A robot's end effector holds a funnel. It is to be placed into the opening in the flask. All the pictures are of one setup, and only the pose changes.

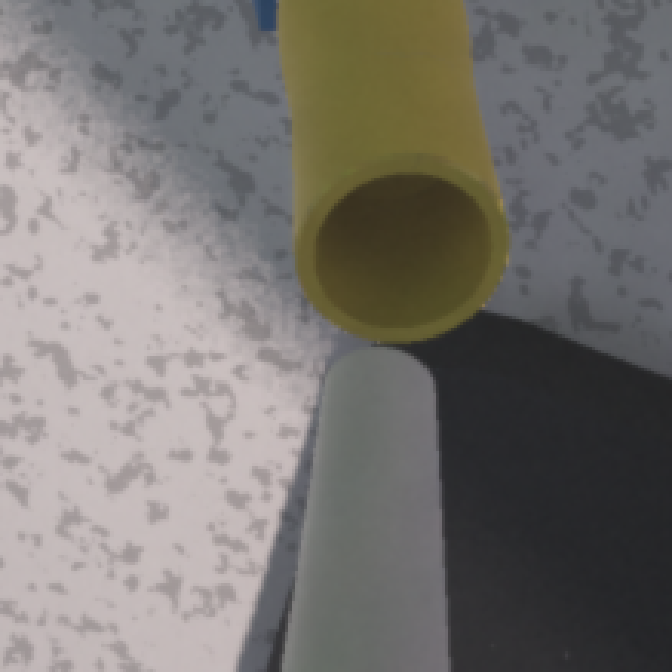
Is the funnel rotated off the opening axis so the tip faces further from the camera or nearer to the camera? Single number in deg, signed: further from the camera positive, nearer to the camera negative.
-3

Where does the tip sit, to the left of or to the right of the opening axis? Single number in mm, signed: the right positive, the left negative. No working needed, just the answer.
-4

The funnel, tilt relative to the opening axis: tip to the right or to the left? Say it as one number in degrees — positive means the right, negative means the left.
8

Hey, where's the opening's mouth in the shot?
[403, 252]

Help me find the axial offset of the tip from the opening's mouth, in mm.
13

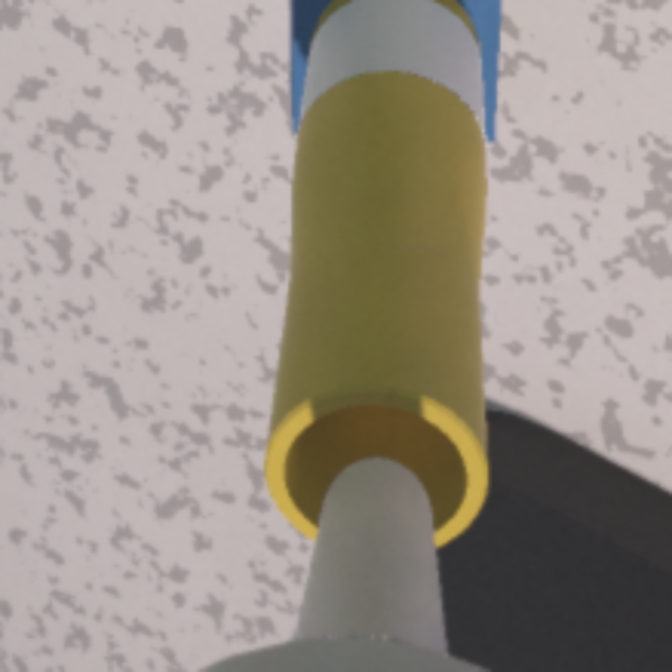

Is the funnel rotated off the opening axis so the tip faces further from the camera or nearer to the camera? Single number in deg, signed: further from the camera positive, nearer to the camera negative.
27

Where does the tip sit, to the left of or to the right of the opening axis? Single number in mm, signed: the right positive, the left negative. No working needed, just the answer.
0

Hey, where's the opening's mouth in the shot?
[375, 477]

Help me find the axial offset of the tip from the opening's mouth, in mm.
7

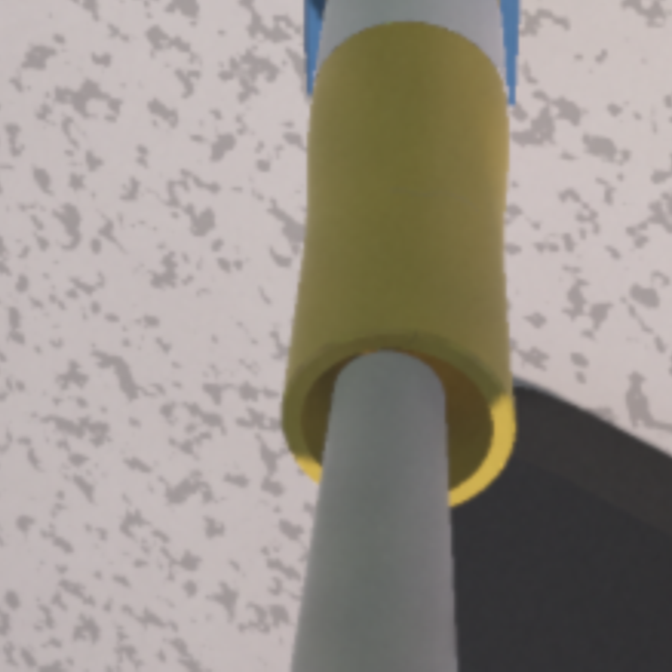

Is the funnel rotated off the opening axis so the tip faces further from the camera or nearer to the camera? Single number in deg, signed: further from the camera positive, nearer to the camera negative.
1

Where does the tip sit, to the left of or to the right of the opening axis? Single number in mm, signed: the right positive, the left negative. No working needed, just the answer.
-1

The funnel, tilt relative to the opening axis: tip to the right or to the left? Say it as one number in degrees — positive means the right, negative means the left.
0

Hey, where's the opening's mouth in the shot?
[396, 426]

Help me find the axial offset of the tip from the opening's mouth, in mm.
1

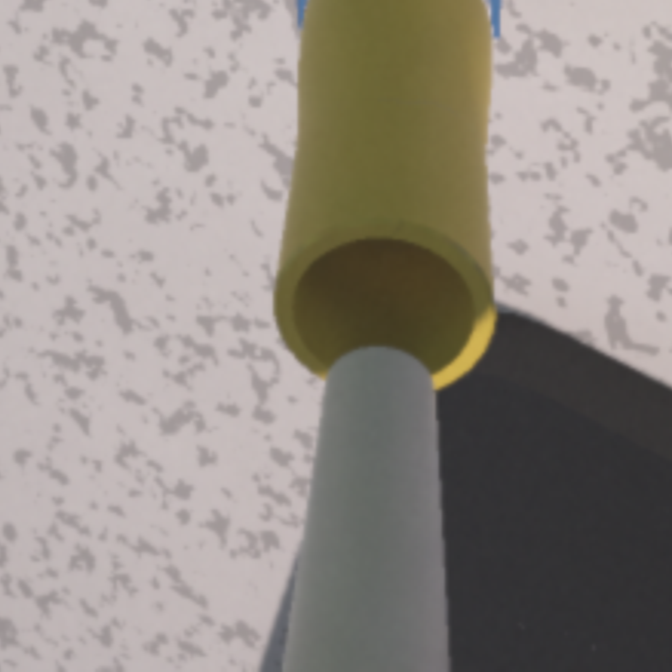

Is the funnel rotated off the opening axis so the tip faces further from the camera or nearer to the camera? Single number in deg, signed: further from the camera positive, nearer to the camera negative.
0

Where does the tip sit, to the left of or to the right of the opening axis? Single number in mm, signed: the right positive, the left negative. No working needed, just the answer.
0

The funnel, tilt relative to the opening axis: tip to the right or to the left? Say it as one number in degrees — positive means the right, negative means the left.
0

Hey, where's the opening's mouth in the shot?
[383, 312]

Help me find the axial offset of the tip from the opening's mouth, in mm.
9

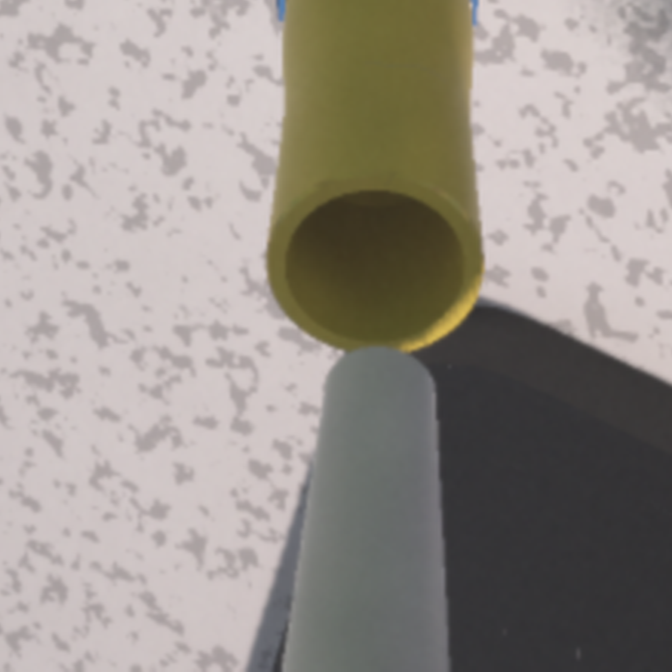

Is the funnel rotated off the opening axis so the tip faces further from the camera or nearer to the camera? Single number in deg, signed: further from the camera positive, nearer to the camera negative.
-2

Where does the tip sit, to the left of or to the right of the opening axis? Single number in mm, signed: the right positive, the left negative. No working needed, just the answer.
1

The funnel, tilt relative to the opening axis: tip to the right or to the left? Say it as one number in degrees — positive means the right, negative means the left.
2

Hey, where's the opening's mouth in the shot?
[374, 267]

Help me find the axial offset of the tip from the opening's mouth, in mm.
12

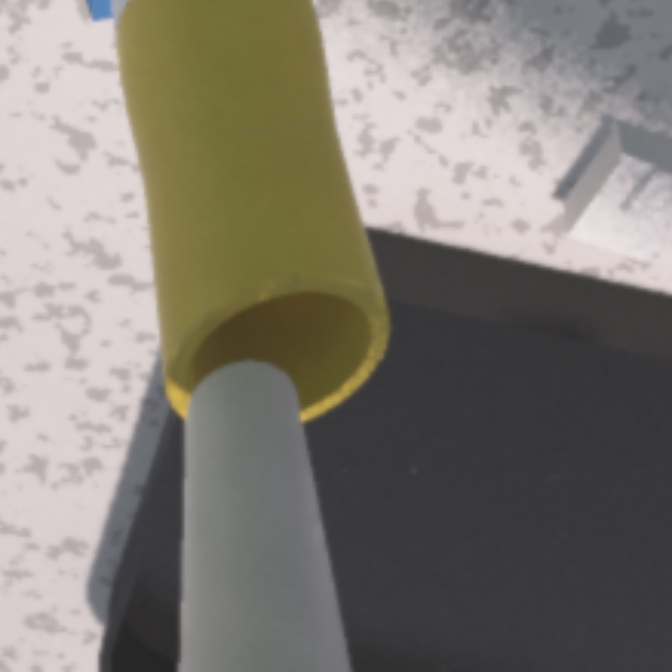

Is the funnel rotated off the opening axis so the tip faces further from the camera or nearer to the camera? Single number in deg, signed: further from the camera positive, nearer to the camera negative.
14

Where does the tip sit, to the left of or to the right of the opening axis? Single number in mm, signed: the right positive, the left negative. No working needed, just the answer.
-5

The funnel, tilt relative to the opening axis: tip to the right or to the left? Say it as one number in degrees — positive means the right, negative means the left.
3

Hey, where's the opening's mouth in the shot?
[280, 358]

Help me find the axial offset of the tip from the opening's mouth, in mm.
4
